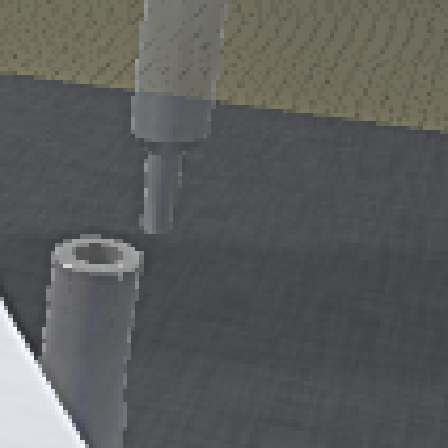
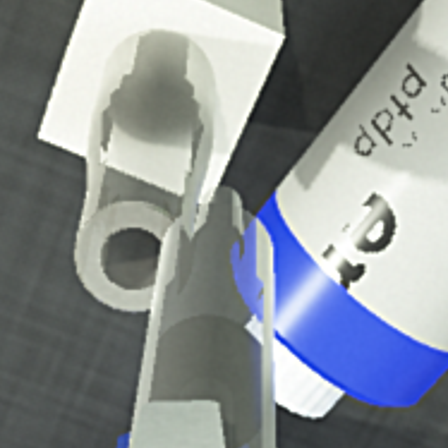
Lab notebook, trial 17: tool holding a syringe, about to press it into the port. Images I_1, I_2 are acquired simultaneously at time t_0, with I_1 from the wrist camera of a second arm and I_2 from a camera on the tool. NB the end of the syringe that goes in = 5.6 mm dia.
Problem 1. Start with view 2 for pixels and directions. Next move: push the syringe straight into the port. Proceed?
No. Swing the syringe's rear end 2° farther from the camera, pivoting on its tip. Shift the syringe 9.3 mm left and 7.9 mm farther from the camera. Then push it straight in.
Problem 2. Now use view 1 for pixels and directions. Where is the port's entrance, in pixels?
(98, 253)
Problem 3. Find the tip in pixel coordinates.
(155, 229)
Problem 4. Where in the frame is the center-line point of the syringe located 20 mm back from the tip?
(173, 101)
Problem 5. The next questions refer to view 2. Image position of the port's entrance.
(133, 259)
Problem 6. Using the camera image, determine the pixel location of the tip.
(220, 205)
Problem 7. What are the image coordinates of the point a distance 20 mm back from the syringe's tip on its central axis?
(215, 274)
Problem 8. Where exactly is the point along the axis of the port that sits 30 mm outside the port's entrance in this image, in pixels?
(115, 385)
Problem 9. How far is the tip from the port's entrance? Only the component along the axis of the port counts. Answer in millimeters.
1.3 mm
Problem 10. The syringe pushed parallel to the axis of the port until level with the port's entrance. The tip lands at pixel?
(220, 200)
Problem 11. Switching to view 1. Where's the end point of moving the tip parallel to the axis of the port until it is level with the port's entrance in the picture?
(154, 236)
